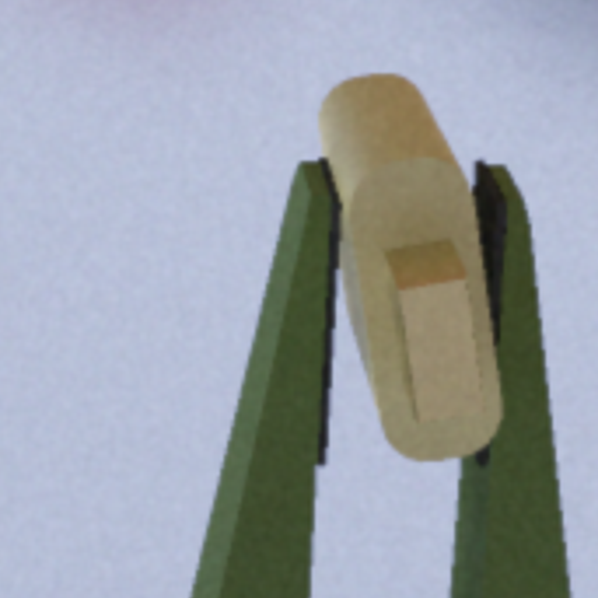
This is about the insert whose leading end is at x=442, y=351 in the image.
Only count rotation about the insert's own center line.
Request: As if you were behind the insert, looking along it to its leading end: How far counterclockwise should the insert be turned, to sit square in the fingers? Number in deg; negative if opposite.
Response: +11
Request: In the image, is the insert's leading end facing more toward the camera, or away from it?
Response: toward
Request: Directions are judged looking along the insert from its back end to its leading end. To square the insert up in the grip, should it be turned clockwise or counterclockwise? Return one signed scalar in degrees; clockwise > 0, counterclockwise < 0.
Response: -11
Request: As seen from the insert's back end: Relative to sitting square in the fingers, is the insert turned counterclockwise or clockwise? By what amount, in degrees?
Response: clockwise, 11°
